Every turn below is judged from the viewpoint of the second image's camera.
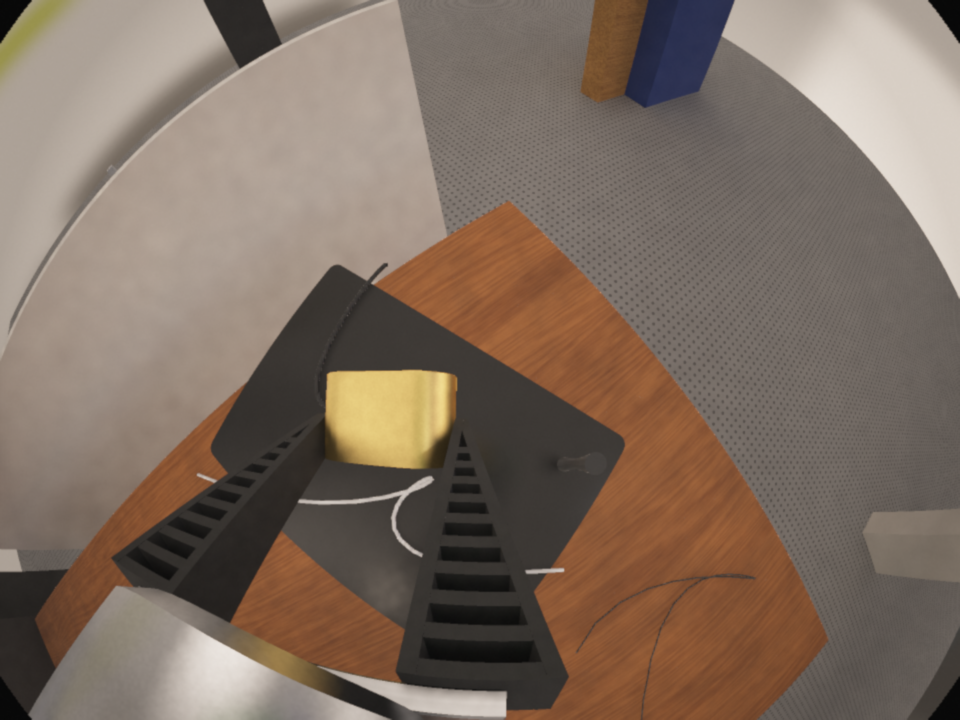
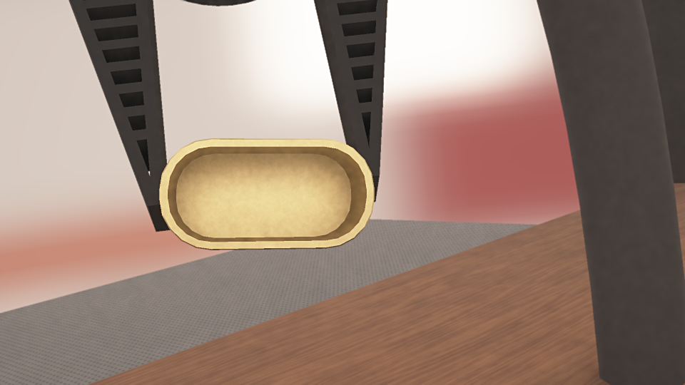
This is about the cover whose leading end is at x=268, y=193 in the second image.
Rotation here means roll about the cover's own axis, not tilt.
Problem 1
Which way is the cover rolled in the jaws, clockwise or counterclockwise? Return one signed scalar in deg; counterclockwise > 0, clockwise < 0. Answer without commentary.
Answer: -7

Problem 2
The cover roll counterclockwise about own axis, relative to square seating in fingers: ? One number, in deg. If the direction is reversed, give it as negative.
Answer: -7
